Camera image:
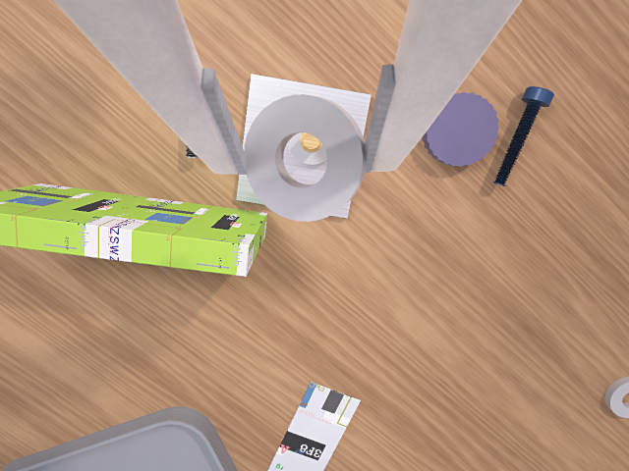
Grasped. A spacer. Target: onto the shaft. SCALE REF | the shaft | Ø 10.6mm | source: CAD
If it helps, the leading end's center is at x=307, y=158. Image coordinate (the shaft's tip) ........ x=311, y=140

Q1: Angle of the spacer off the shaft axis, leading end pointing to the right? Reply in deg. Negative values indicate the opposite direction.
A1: 17
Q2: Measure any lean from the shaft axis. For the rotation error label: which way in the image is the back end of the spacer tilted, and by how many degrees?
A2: Left, 17°
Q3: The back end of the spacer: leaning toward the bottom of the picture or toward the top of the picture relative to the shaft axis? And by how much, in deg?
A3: Down, 2°
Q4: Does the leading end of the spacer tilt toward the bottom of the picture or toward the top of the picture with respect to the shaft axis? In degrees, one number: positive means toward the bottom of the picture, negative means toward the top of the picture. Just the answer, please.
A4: -2
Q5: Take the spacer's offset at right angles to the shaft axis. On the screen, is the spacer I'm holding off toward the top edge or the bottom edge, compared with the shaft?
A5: bottom
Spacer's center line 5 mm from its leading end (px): x=301, y=160
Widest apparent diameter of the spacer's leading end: 121 px
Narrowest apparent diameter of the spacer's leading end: 112 px
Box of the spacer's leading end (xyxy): [253, 95, 366, 216]
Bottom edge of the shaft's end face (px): x=311, y=149
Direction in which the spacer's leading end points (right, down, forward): [0.30, -0.27, 0.92]
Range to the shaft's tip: 18.8 cm
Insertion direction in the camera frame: [0.01, -0.25, 0.97]
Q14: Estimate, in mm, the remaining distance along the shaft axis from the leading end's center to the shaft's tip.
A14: Hard to tell from nearly end-on: probably 77 to 97 mm. A look from the side would settle it.
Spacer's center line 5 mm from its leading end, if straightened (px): x=307, y=159
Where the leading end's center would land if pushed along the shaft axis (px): x=311, y=146
